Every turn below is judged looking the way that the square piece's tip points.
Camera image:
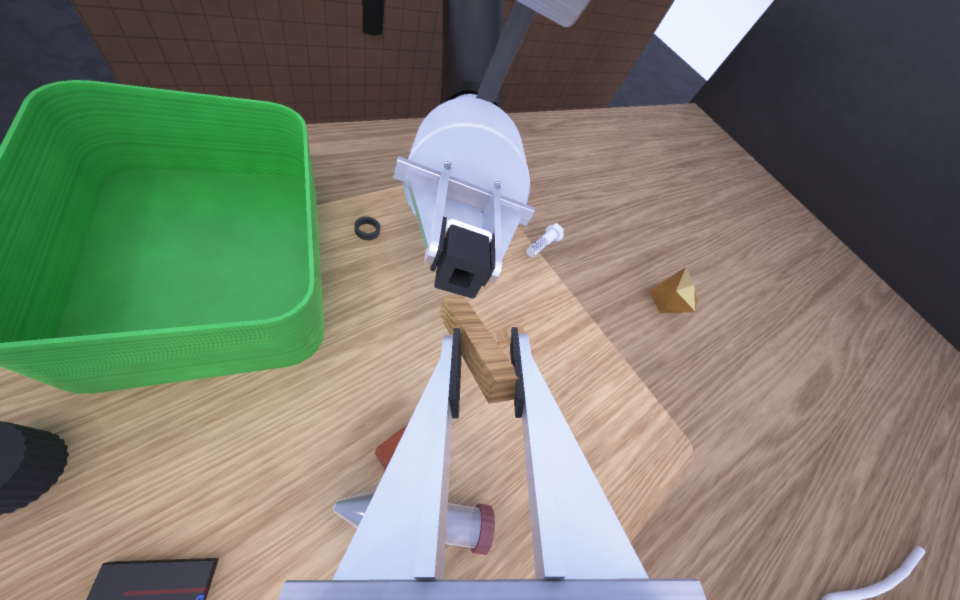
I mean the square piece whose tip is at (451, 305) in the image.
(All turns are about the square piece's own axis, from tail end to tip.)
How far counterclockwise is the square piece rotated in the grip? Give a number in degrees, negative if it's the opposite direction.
-16.6
